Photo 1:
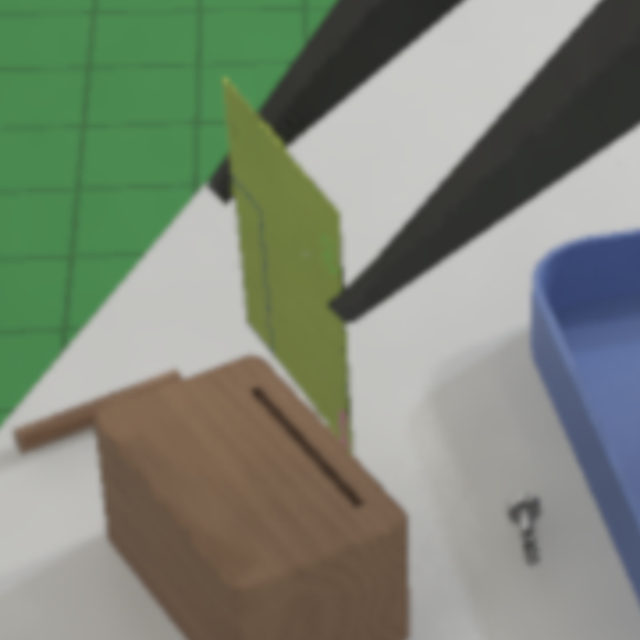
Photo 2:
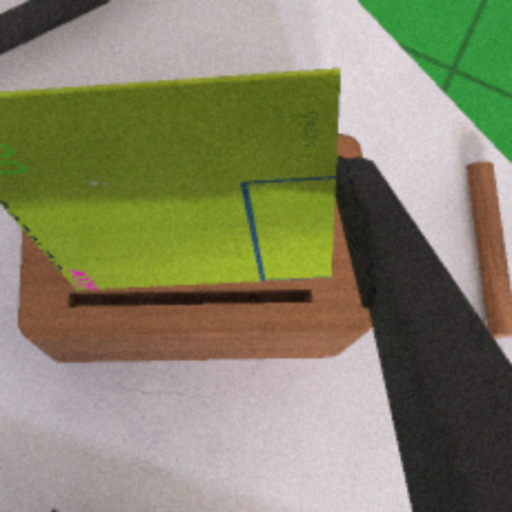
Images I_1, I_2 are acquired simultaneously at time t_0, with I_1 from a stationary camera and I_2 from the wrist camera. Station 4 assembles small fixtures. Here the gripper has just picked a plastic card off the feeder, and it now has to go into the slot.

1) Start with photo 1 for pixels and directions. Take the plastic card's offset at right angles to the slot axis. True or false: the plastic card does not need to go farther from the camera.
True

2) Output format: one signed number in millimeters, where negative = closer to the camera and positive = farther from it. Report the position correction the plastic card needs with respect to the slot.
-2.2

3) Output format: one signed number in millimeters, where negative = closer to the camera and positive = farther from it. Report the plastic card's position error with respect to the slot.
2.2

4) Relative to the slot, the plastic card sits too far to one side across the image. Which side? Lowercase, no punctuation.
left

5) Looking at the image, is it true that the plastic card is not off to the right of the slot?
Yes

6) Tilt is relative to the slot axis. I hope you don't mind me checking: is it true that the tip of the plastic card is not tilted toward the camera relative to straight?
Yes

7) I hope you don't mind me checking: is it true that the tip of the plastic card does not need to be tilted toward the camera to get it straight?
No
